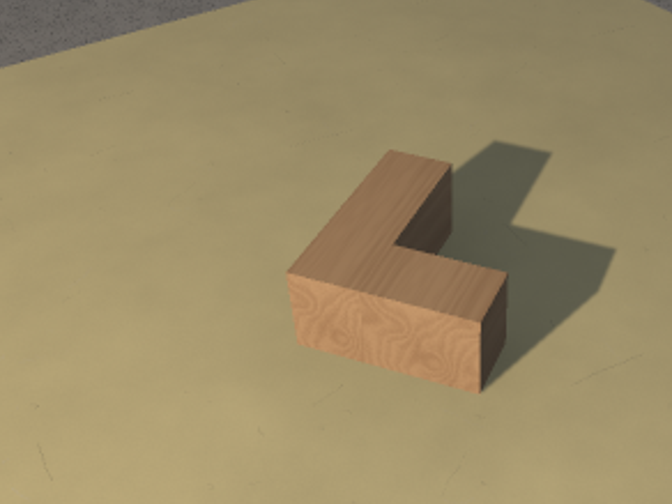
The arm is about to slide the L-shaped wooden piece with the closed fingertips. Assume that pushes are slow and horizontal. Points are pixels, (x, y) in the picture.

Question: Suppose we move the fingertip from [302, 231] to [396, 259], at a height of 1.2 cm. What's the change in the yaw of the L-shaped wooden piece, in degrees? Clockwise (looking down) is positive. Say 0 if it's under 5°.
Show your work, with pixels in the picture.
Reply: In the picture, it goes mostly right.
The center of mass is at [396, 272]. Projected to the push's height, it's at [397, 280].
The push's line passes above the center of mass.
Pushing right, above the center of mass, turns it clockwise.
Answer: 24
